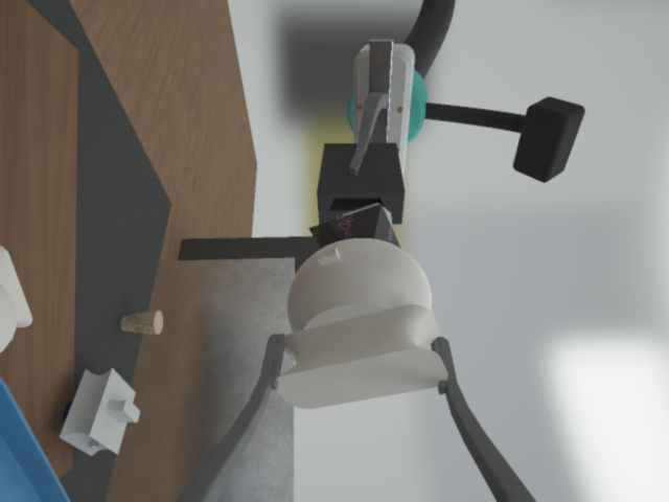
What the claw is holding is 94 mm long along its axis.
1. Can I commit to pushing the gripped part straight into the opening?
No. Roll the gripped part 22 degrees clockwise, as seen from its back end. Shift the gripped part 1 mm left and 9 mm away from the camera. Then push it straight in.
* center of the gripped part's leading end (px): (358, 215)
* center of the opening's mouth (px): (357, 204)
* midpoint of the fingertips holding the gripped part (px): (357, 338)
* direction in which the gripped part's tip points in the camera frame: [0.05, -0.65, 0.76]
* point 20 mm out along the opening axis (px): (357, 224)
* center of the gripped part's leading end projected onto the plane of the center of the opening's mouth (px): (358, 190)
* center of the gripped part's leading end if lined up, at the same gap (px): (357, 230)
